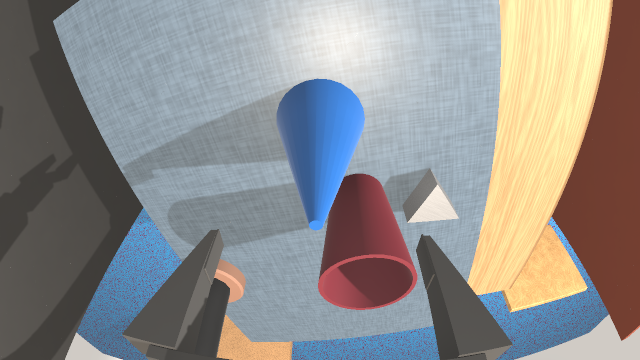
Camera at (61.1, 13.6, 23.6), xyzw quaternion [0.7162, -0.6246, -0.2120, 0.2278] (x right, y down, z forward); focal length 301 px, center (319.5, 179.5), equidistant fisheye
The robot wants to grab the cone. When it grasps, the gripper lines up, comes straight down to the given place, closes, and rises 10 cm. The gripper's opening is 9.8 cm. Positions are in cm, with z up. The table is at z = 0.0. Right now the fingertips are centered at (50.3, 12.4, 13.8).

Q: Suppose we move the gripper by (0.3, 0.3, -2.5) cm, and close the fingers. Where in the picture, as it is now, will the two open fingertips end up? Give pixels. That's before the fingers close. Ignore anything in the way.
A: (228, 199) and (405, 204)

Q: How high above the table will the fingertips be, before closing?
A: 11.3 cm

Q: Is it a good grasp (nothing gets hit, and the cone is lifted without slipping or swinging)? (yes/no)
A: yes

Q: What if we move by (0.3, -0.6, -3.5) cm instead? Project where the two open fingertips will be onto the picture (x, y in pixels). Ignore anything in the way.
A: (247, 190) and (416, 194)

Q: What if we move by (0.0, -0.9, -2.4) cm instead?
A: (247, 208) and (423, 211)

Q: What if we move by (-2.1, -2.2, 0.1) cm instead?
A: (264, 270) and (440, 270)

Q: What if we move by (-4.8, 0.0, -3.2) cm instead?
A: (239, 250) and (384, 254)

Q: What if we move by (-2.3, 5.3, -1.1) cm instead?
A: (149, 236) and (308, 247)

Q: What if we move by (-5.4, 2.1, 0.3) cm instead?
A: (198, 292) and (355, 302)

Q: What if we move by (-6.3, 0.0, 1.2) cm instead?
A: (228, 316) and (385, 322)

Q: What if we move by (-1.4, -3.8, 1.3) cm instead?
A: (292, 284) and (475, 280)
